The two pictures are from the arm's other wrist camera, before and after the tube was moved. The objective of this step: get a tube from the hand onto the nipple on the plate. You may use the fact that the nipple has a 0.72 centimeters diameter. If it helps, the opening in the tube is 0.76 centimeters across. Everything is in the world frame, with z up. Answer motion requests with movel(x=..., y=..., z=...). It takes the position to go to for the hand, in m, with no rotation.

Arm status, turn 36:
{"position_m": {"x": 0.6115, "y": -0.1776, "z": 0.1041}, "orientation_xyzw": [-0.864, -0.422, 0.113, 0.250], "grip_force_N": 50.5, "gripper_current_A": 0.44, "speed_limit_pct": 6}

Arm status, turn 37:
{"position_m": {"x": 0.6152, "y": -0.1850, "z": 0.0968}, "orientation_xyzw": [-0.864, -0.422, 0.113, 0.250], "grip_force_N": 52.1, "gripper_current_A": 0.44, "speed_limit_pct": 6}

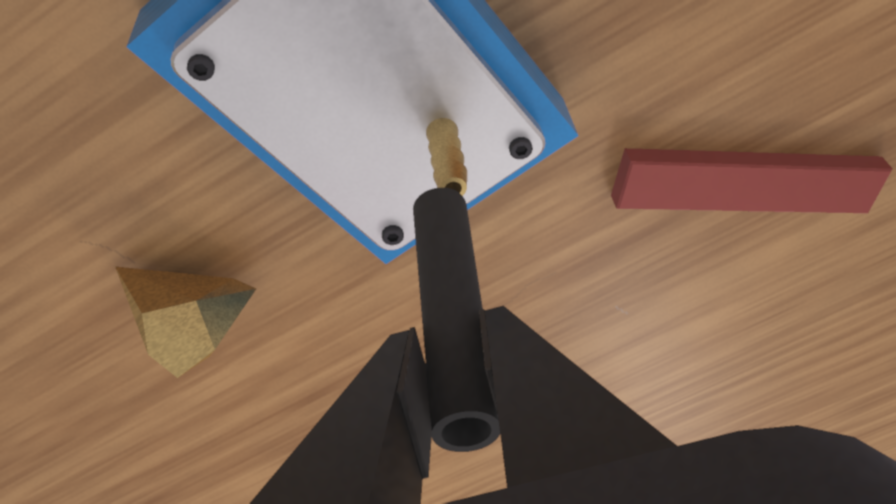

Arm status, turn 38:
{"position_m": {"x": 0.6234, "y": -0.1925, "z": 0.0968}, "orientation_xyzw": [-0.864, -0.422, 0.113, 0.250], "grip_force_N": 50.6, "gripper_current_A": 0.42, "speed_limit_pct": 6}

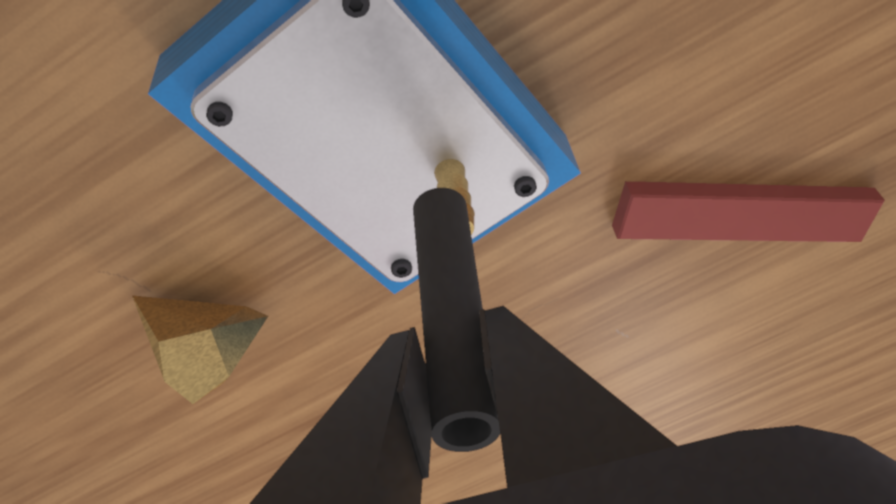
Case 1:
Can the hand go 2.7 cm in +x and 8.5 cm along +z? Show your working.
Now at {"x": 0.6234, "y": -0.1925, "z": 0.0968}
Move by {"x": 0.0270, "y": 0.0000, "z": 0.0850}
x: 0.6234 + 0.0270 = 0.6504
y: -0.1925 + 0.0000 = -0.1925
z: 0.0968 + 0.0850 = 0.1818
Answer: movel(x=0.6504, y=-0.1925, z=0.1818)
